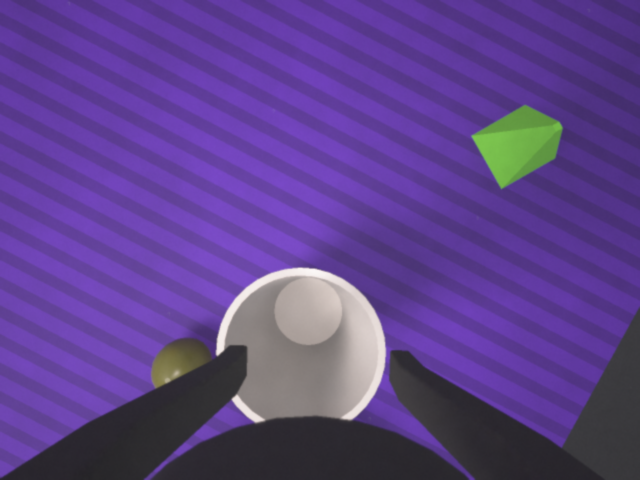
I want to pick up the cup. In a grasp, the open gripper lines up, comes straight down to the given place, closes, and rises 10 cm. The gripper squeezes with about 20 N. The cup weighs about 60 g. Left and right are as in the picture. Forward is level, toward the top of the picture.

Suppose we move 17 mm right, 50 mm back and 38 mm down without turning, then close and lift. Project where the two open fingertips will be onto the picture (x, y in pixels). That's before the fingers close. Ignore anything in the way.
(293, 415) and (402, 419)

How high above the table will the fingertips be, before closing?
45 mm

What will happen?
The fingers miss it, and close on air.

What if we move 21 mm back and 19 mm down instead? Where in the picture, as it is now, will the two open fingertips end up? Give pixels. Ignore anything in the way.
(257, 384) and (380, 388)

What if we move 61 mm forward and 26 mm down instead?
(259, 231) and (378, 235)
